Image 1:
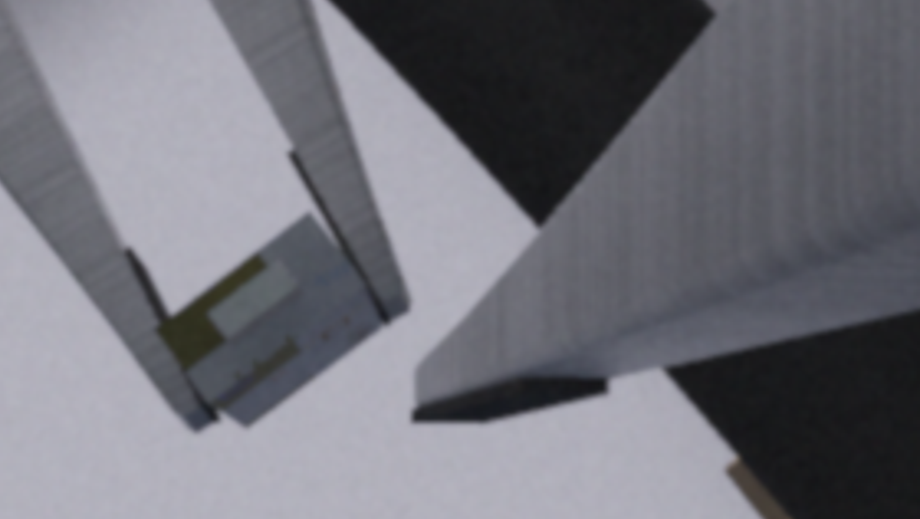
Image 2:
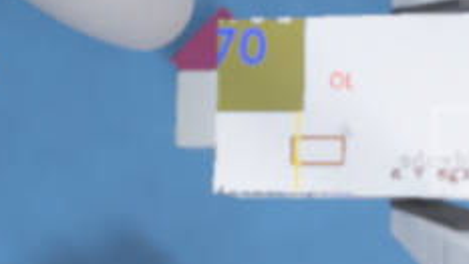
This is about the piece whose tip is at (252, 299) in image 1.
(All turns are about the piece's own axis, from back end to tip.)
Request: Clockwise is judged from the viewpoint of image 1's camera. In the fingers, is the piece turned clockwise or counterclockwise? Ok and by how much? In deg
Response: 7° counterclockwise
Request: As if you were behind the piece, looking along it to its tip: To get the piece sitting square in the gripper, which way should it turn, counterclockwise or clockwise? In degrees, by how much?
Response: 7° counterclockwise
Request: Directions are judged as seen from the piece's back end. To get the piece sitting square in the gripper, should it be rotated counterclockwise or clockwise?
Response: counterclockwise
